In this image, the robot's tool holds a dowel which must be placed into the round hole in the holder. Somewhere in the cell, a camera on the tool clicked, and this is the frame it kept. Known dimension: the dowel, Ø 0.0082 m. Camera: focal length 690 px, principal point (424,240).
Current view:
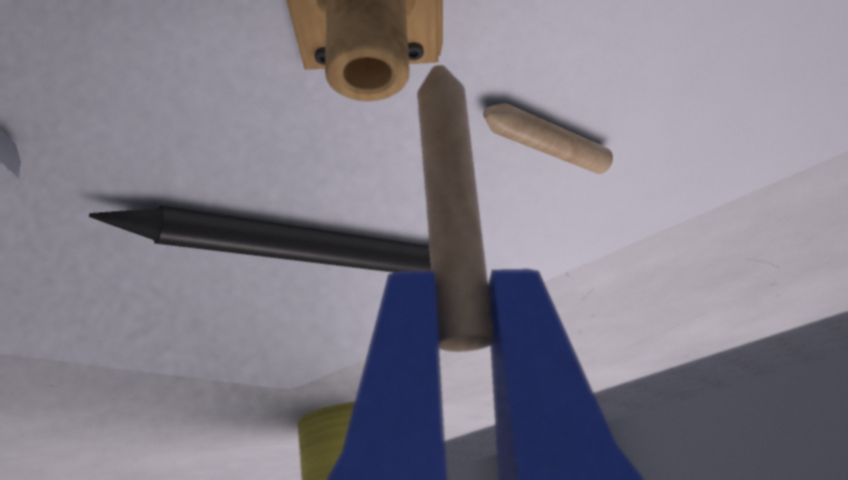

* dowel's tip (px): (438,69)
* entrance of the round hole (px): (367,76)
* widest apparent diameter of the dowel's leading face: 16 px
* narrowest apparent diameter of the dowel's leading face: 10 px
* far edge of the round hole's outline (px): (369,92)
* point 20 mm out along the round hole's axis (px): (369,173)
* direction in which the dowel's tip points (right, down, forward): [-0.07, -0.91, 0.41]
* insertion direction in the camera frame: [-0.05, -0.89, 0.45]
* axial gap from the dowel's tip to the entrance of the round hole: 1 mm
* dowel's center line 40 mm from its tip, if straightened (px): (455,284)
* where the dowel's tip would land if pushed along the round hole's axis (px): (438,64)
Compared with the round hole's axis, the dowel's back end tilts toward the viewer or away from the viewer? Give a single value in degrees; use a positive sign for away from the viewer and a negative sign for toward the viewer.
2
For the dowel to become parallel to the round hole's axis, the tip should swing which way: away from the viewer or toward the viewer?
away
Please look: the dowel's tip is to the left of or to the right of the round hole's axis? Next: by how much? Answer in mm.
right, 12 mm
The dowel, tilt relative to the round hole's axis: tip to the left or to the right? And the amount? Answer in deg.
left, 1 deg
